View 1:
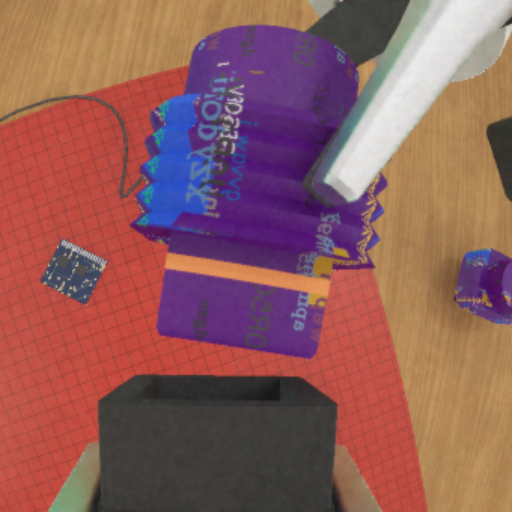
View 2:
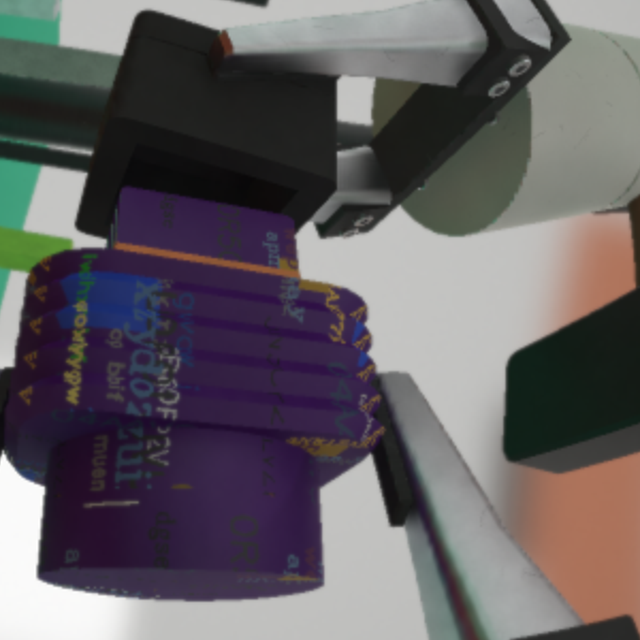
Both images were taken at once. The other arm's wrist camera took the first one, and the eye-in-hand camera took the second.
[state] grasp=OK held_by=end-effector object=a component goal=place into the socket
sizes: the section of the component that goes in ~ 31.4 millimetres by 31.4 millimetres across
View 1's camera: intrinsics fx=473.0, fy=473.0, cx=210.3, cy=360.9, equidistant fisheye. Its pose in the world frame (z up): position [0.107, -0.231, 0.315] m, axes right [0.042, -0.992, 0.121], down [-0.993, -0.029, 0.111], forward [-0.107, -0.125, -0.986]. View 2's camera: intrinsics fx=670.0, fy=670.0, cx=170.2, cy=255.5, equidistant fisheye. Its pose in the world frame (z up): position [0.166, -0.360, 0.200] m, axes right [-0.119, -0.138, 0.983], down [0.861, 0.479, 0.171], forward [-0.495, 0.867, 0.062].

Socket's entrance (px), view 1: (217, 387)
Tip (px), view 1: (231, 337)
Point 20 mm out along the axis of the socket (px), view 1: (218, 297)
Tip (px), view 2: (187, 249)
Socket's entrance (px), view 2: (194, 208)
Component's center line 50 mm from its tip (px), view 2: (183, 506)
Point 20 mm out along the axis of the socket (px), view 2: (181, 296)
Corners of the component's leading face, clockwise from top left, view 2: (125, 186), (287, 215), (236, 299), (99, 278)
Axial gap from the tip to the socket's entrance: 11.2 mm
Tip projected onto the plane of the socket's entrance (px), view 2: (194, 200)
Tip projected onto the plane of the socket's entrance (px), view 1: (230, 387)
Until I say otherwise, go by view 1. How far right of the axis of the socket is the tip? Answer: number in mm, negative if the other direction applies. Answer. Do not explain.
2.8
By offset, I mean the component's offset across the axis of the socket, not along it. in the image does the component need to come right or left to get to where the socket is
left
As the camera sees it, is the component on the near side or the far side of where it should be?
the far side
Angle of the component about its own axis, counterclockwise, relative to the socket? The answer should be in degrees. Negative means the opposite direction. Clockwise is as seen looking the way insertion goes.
3
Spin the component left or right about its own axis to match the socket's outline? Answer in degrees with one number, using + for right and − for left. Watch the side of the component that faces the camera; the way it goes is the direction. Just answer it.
-3
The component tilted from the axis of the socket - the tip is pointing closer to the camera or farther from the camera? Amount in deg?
Farther, 4°
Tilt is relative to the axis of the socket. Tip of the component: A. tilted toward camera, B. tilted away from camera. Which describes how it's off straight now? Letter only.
B
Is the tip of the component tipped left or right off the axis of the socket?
Left
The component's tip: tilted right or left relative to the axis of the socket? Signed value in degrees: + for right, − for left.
-9
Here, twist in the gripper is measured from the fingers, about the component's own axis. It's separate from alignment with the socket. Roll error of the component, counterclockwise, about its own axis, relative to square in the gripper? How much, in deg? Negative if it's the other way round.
-15
